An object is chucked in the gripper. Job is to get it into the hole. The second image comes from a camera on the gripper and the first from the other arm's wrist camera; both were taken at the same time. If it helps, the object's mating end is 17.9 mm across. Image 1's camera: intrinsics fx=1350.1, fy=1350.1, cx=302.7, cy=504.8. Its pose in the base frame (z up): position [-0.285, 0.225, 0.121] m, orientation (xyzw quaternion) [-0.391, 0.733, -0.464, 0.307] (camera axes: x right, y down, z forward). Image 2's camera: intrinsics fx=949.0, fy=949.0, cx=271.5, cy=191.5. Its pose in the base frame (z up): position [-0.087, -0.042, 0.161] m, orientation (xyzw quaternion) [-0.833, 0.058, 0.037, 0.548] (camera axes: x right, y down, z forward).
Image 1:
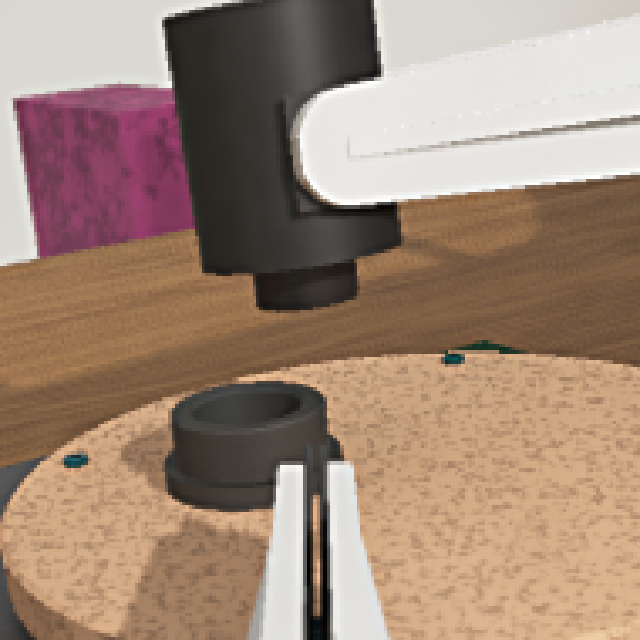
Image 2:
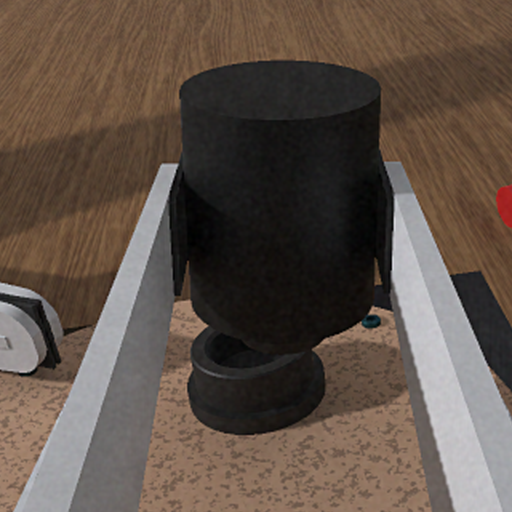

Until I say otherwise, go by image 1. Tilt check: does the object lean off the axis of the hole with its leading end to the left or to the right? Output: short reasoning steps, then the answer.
Leading end at [308, 302]
30 mm back along its center line: [283, 121]
If it were straight, that would be at [292, 121]
The difference has a component of 9.1 px to the left
At about 6.12 px/mm, that's 9.1 / 6.12 = 1.5 mm
Its upper end leans asin(1.5 / 30) = 3° that way, so its leading end points to the right
Answer: Right
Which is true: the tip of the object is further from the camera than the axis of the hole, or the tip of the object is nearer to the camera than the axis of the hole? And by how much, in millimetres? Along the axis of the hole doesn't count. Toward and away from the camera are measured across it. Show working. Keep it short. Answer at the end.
Image 1: leading end at [308, 302], hole at [247, 404]
Image 2: leading end at [282, 330], hole at [249, 341]
Let g be the gap along the axis, d the offset away from image 1's camera, and s the offset to the right in image 1
s ≈ 11.9 mm
In image 1 it looks 16.2 mm out along the axis: 0.95 g + 0.31 d - 0.01 s = 16.2
In image 2 it looks 6.5 mm across the axis (right is positive): 0.86 d - 0.51 s = 6.5
Solving: g = 12.4 mm, d = 14.6 mm
Answer: 14.6 mm further
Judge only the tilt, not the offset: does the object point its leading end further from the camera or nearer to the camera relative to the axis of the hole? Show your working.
If it were straight, the object would be seen about 76° from end-on
It's seen about 82° from end-on
Its upper end leans 82 - 76 = 6° further from the camera, so its leading end points nearer to the camera
Answer: Nearer
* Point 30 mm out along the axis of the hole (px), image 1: [227, 221]
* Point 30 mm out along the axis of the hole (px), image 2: [229, 214]
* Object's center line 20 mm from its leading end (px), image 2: [281, 235]
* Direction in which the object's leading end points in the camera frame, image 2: [0.01, 0.92, 0.40]
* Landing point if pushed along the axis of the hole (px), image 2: [290, 384]
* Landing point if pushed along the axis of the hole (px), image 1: [314, 371]
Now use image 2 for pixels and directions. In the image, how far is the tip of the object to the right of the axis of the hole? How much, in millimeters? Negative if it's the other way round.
6.9
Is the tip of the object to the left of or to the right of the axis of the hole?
Right
